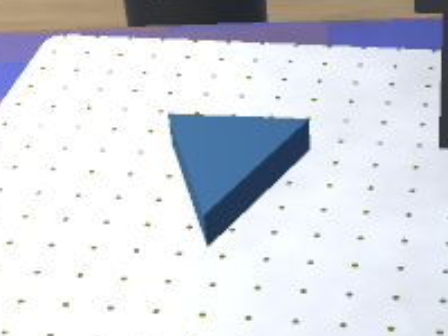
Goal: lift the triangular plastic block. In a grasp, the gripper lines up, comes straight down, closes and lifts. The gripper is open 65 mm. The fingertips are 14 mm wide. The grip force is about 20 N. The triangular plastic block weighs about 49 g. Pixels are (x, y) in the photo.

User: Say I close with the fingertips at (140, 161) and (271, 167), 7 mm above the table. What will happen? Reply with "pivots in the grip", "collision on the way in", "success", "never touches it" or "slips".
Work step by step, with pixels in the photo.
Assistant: Way in: a finger hits the triangular plastic block at (276, 141).
Answer: collision on the way in
